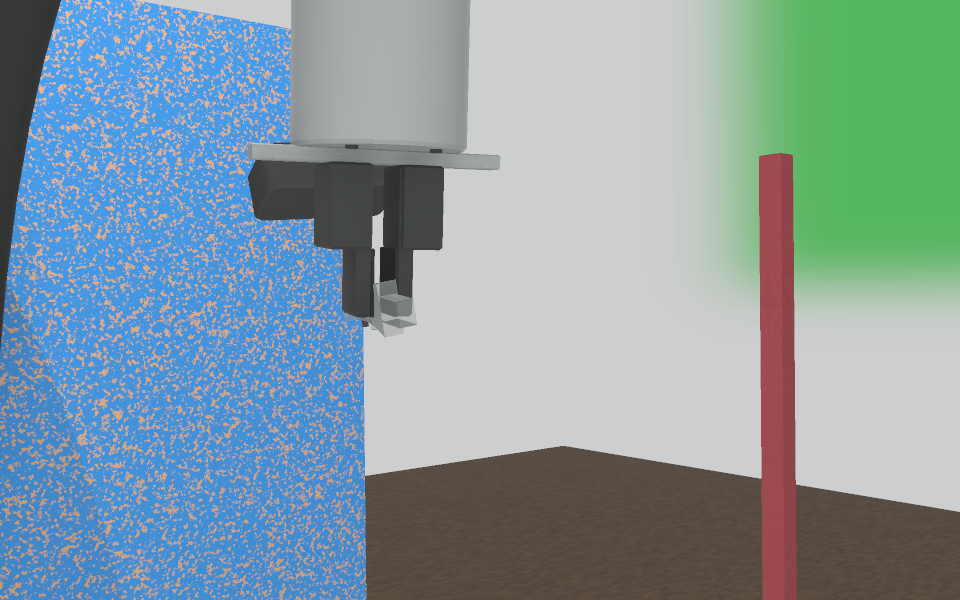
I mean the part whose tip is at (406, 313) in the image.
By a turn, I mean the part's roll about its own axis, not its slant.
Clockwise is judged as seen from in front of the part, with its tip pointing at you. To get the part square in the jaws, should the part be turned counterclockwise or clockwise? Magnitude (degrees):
Clockwise, 10 degrees
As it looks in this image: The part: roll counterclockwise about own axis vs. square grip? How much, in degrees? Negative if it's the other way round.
10
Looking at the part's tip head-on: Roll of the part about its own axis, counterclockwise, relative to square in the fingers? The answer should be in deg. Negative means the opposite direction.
10
